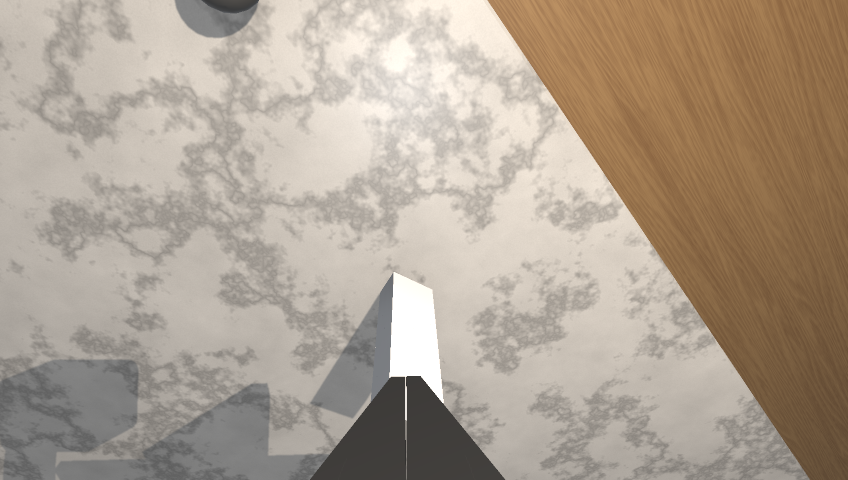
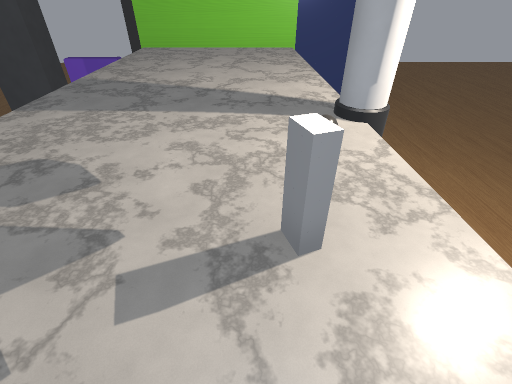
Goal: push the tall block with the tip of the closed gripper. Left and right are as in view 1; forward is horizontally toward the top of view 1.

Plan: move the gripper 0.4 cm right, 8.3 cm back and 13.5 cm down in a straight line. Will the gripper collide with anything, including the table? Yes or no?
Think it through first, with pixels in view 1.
Path of the gripper's tip: [405, 386] to [413, 314]
Height above the table: 16.7 cm to 3.2 cm
After 11.5 cm, a finger hits the tall block at [389, 382].
Answer: Yes
